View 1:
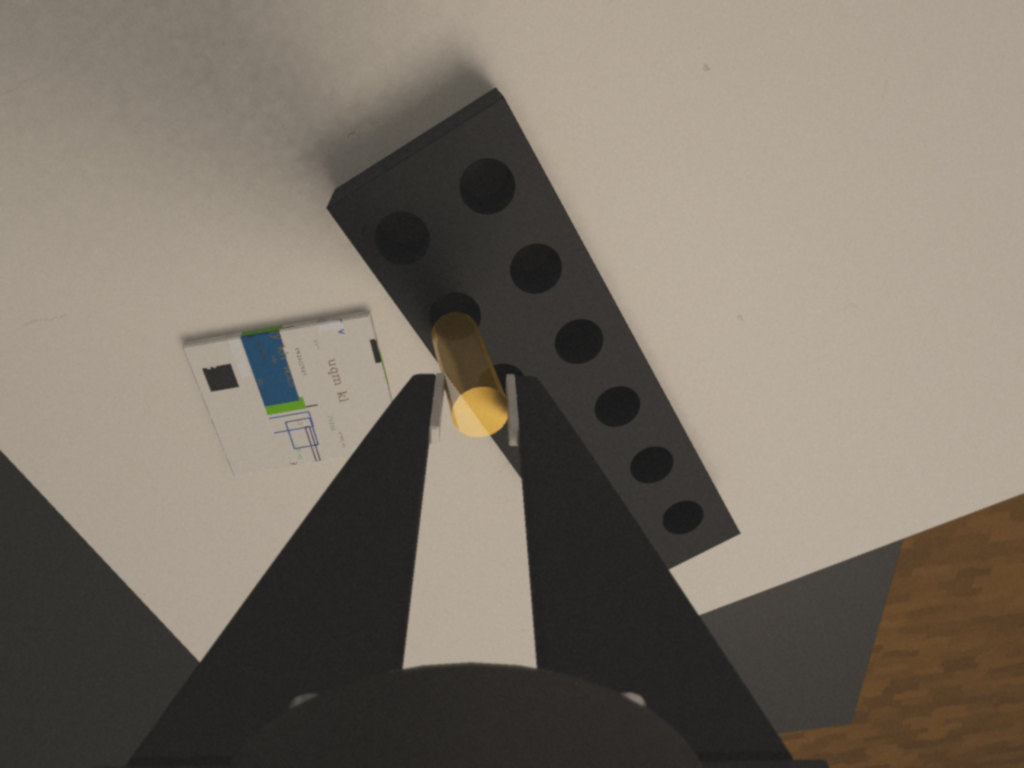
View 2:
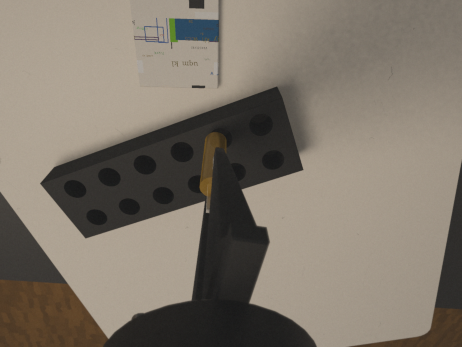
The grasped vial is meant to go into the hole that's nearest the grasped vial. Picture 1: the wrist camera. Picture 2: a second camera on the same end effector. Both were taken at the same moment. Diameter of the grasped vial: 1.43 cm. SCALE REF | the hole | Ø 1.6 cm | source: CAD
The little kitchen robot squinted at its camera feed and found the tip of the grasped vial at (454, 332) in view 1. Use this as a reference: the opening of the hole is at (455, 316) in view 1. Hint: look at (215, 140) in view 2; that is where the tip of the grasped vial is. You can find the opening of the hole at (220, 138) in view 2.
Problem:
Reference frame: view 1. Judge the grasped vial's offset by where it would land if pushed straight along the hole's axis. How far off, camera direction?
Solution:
3.3 mm too far from the camera.

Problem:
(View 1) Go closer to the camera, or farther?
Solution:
Closer.

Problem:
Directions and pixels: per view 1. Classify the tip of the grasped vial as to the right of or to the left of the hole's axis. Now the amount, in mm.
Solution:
left, 0.7 mm

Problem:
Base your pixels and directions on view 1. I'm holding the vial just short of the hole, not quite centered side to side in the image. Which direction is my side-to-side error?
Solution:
Leftward.

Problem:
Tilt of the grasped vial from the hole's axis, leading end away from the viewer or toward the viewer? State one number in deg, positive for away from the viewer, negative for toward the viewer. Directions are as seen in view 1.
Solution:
-1

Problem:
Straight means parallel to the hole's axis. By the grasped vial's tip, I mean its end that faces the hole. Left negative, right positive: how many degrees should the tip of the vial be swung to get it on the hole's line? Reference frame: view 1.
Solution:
5°

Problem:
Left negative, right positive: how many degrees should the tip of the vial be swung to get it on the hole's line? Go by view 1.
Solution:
5°
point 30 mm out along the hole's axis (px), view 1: (459, 359)
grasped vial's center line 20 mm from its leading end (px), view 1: (463, 361)
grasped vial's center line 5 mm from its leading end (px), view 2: (215, 144)
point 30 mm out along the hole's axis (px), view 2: (220, 160)
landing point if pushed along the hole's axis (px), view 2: (216, 137)
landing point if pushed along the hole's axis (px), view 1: (454, 326)

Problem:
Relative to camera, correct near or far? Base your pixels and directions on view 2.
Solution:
Far

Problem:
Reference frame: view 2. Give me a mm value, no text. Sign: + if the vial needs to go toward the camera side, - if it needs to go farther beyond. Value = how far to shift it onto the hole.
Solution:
-0.9
